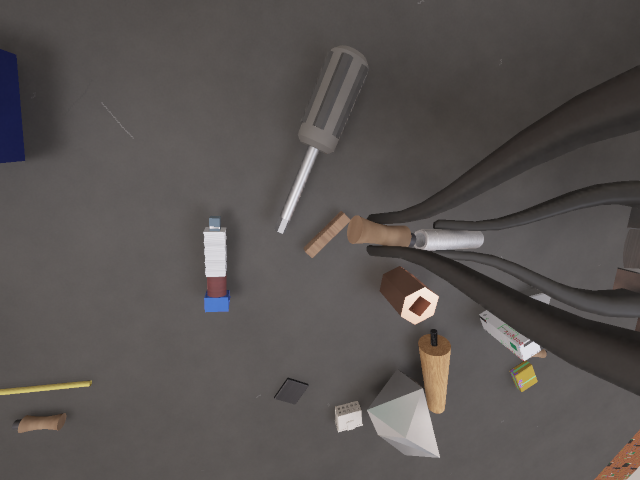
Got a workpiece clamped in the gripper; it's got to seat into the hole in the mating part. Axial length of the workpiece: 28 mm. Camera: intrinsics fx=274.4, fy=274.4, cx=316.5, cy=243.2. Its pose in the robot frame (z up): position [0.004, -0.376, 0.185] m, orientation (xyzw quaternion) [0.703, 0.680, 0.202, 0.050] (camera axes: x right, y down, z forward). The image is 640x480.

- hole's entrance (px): (419, 240)
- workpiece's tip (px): (411, 240)
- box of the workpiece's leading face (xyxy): [405, 232, 416, 247]
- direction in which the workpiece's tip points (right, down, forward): [0.91, 0.14, 0.40]
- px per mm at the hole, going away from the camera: 1.7
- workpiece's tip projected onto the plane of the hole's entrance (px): (426, 239)
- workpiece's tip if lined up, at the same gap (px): (404, 240)
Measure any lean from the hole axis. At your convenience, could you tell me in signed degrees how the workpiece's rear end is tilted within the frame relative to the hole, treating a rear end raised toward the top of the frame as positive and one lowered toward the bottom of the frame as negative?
+9°
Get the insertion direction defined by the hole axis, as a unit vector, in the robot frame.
[0.12, 0.98, -0.19]
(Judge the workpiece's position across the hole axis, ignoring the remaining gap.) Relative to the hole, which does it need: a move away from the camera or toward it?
away
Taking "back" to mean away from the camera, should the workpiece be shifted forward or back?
back
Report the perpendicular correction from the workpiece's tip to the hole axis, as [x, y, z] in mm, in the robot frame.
[1.3, -0.9, -3.6]
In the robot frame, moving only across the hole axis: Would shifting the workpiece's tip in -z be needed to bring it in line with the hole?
yes
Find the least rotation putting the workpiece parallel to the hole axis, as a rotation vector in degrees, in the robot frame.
[-3, 2, 9]
